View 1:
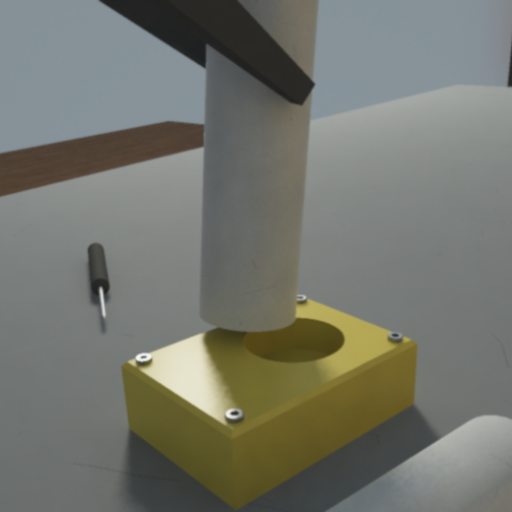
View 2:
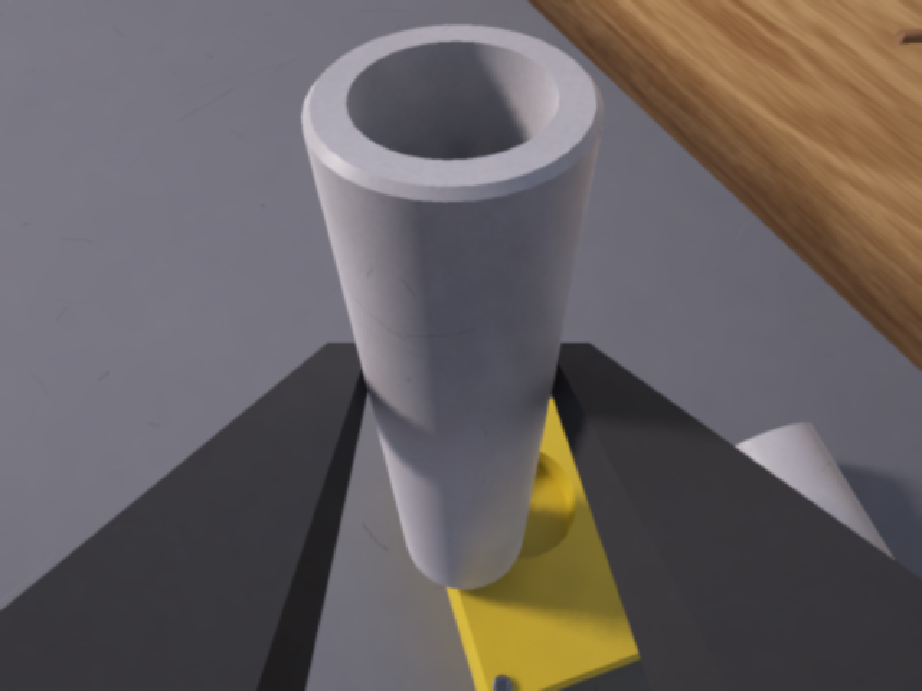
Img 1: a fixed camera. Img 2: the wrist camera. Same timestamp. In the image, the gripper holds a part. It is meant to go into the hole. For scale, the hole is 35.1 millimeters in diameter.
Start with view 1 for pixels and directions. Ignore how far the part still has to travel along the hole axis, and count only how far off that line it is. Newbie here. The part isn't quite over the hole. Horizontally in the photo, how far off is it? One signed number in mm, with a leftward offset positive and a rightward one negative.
+16.0 mm
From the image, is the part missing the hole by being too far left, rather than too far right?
Yes
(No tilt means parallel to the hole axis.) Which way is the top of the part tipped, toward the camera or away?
away
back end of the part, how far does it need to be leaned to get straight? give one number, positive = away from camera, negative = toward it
-5°
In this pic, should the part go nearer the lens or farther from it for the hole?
Nearer
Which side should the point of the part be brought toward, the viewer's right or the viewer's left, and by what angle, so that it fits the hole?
The viewer's right, 5°
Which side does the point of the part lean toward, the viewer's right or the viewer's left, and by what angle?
The viewer's left, 5°
